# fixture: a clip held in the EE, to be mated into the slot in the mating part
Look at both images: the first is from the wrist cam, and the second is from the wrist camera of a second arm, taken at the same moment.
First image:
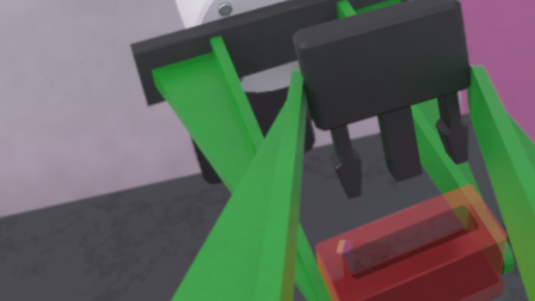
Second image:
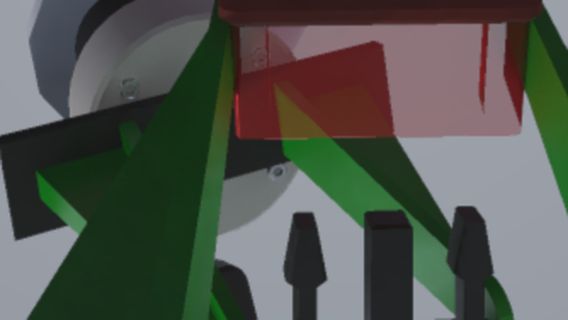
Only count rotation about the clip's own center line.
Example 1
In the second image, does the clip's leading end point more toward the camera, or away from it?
toward
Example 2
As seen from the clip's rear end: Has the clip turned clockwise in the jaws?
no
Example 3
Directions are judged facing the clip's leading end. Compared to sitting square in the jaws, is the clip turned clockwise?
yes
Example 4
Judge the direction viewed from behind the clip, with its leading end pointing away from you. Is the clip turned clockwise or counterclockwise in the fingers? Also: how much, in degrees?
14.4° counterclockwise
